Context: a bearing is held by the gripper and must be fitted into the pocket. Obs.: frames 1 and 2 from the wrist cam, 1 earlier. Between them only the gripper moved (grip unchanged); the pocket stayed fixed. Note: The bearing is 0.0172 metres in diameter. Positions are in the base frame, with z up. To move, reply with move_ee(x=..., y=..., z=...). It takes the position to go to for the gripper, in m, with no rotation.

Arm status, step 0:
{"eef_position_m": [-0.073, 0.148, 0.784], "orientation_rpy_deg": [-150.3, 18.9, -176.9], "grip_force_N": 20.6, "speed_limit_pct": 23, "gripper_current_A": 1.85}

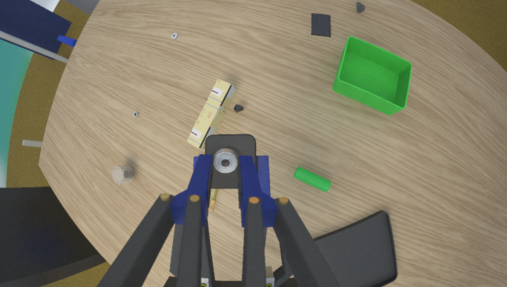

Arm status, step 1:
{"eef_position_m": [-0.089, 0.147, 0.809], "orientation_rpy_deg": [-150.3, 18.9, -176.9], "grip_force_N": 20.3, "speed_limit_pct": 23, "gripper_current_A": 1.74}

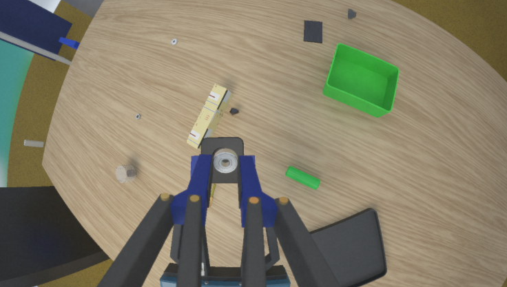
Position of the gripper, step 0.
[-0.073, 0.148, 0.784]

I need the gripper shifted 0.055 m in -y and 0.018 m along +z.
move_ee(x=-0.089, y=0.092, z=0.827)
